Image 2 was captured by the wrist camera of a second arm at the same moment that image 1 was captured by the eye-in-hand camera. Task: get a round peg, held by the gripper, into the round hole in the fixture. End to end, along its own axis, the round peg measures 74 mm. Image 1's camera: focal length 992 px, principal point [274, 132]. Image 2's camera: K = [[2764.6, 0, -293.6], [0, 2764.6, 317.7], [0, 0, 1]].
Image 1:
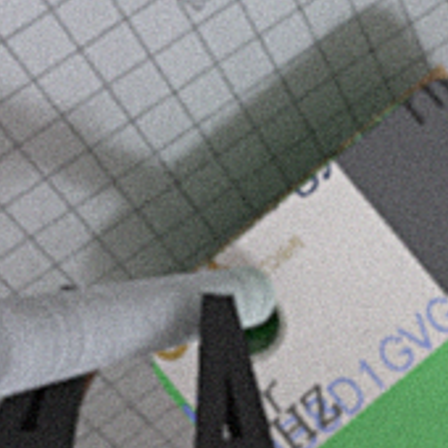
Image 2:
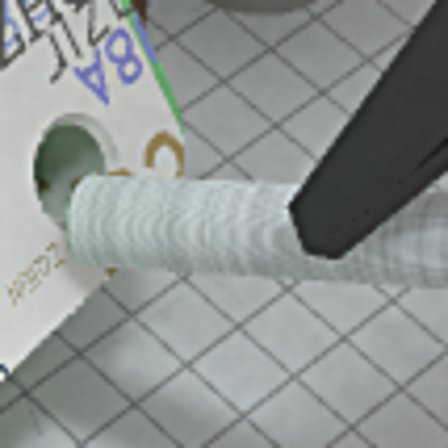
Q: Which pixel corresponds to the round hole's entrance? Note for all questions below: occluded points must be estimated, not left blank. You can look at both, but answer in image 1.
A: [247, 324]
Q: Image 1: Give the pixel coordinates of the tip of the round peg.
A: [250, 295]
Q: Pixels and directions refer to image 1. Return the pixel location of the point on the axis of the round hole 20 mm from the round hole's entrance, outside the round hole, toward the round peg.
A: [239, 345]
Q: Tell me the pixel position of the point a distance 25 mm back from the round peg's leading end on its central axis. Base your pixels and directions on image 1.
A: [186, 308]
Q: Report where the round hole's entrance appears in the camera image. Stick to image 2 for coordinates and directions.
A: [77, 173]
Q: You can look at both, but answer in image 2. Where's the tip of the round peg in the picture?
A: [80, 219]
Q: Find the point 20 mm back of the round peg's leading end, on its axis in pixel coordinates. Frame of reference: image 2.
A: [246, 229]
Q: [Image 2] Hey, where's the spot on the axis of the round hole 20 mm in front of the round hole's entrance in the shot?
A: [209, 165]
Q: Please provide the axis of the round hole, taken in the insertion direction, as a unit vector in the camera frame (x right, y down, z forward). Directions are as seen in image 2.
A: [-0.59, 0.00, 0.80]
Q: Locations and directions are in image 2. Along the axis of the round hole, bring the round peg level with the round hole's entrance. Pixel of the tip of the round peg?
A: [71, 220]
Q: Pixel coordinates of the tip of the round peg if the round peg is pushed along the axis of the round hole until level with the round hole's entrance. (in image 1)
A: [250, 294]
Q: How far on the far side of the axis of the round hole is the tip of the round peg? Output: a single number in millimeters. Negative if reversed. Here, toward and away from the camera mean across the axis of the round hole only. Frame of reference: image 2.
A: -1.3
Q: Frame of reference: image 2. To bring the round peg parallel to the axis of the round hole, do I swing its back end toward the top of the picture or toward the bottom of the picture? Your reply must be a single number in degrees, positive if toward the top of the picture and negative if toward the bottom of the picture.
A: +5.2
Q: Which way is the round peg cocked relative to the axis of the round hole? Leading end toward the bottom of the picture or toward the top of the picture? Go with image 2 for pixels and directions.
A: Up
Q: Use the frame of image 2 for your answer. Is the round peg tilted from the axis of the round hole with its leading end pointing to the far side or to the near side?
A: Near side
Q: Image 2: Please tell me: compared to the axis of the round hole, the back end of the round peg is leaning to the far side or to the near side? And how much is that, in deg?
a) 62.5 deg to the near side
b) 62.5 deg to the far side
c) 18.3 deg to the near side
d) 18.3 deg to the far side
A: d
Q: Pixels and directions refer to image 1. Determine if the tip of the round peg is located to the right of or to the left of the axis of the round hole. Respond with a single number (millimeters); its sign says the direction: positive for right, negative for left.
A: +0.5
